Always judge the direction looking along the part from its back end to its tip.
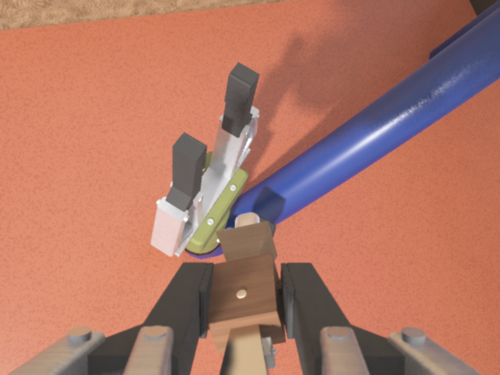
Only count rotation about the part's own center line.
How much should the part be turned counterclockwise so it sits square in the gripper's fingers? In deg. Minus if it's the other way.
-14
